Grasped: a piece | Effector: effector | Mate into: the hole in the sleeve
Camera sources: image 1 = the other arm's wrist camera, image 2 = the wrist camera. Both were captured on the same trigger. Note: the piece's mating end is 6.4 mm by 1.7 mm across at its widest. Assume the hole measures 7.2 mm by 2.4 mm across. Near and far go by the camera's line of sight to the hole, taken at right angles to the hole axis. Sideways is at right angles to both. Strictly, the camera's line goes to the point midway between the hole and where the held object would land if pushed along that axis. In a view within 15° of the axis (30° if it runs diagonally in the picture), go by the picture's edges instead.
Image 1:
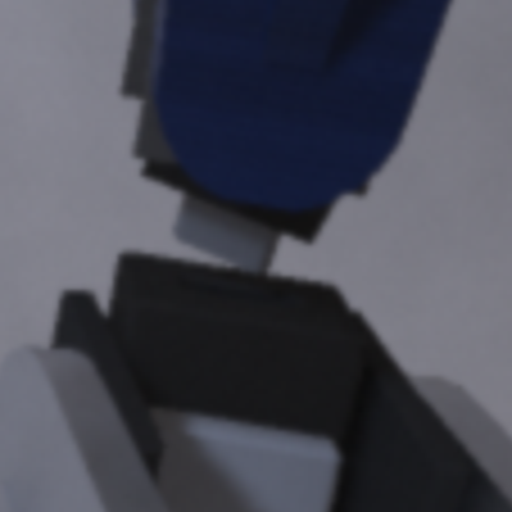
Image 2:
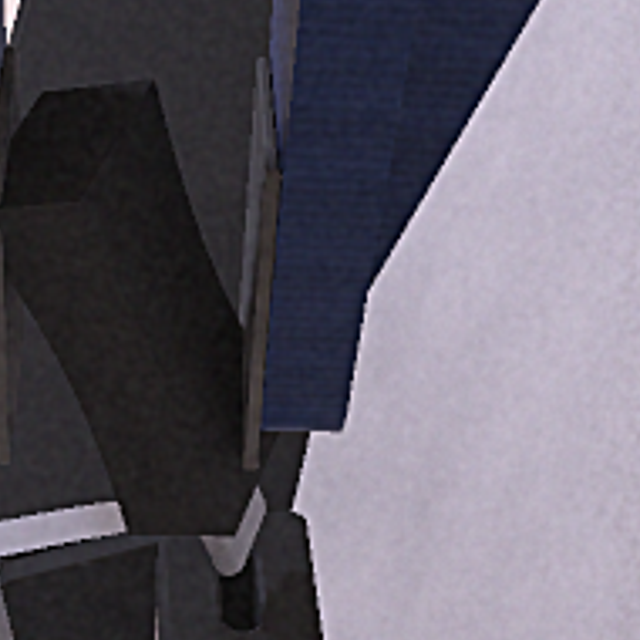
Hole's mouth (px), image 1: [238, 290]
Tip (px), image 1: [220, 250]
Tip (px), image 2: [242, 539]
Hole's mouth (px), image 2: [239, 586]
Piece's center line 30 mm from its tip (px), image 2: [61, 146]
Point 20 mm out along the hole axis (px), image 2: [259, 326]
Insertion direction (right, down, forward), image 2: [-0.07, 0.80, 0.60]
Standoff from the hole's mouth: 2.5 mm
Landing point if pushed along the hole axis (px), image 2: [240, 568]
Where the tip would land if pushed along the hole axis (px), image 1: [213, 285]

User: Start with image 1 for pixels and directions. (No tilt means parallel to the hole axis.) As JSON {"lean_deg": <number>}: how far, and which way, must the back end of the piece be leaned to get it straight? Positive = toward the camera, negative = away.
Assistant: {"lean_deg": -21.3}

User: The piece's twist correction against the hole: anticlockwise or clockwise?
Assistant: The twist correction is anticlockwise.

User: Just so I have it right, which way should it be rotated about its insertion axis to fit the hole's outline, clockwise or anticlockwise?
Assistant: Anticlockwise

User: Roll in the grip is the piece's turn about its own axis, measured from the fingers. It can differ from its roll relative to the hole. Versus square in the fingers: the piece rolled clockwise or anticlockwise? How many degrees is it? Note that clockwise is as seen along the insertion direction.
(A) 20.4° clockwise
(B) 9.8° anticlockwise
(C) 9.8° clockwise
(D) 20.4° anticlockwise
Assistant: A

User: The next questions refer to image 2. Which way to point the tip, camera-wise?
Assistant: Toward the camera.

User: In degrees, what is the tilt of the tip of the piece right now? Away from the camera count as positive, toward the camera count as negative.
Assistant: +2.9°
